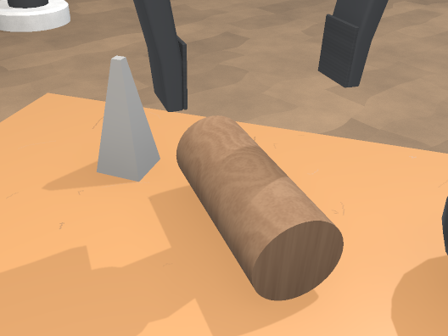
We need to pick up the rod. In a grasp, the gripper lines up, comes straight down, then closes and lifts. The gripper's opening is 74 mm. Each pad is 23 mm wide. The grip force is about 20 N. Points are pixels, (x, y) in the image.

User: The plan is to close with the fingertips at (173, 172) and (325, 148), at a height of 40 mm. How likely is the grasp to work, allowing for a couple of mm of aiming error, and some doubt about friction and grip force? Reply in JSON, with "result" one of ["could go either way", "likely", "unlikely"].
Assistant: {"result": "unlikely"}
